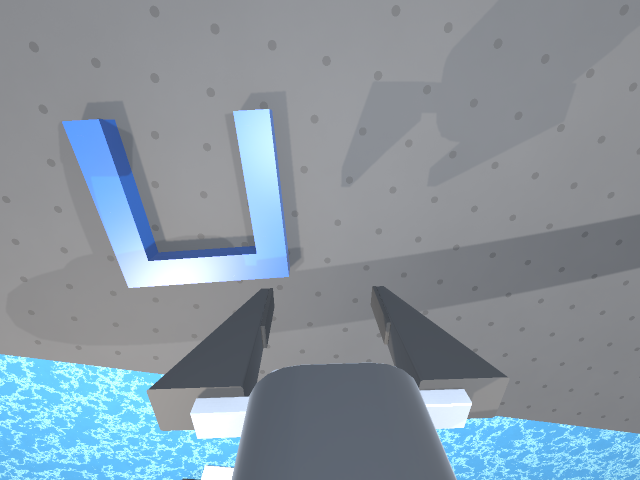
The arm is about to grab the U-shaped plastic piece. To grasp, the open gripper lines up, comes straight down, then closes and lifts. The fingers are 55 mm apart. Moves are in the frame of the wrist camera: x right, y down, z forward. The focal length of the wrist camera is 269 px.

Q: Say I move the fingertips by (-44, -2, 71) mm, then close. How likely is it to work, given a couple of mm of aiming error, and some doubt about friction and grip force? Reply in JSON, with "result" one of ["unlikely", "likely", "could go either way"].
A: {"result": "unlikely"}

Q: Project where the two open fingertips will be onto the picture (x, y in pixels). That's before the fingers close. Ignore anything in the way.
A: (235, 276) and (302, 274)
